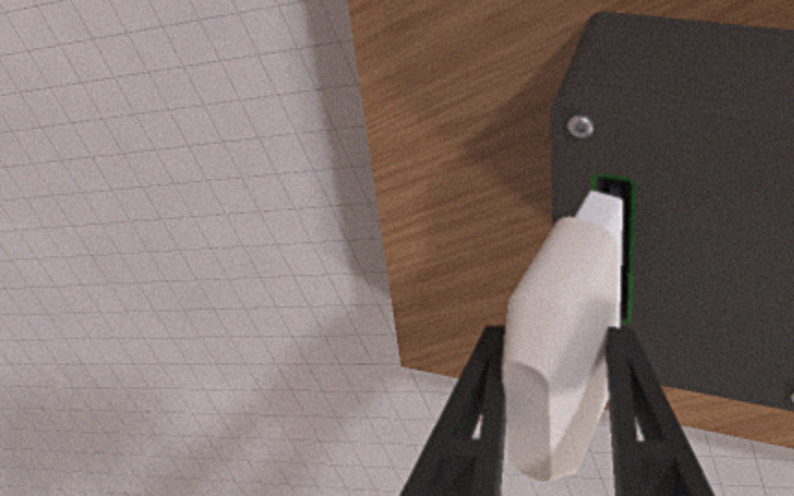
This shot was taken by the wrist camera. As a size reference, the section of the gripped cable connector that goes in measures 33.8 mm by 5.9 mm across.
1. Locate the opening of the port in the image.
x=612, y=251

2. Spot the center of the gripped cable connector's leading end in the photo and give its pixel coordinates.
x=605, y=268

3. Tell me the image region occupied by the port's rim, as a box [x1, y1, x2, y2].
[594, 176, 632, 321]

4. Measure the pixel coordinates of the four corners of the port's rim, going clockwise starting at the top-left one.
x=595, y=176, x=632, y=181, x=627, y=321, x=594, y=315

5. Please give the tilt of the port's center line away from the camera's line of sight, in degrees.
44.9 deg

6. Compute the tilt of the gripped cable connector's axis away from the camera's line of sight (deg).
48.7 deg

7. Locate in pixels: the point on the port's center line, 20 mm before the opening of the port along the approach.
x=591, y=338

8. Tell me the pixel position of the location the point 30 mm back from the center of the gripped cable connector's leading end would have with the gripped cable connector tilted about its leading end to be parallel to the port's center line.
x=567, y=420

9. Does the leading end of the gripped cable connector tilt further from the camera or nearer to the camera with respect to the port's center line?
Nearer

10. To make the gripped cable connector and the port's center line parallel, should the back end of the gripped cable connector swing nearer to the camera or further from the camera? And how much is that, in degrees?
Nearer, 1.9 deg

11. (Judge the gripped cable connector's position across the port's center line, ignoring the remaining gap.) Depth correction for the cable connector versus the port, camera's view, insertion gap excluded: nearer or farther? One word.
farther

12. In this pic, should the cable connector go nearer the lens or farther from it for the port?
Farther

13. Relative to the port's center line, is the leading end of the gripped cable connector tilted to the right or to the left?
Right
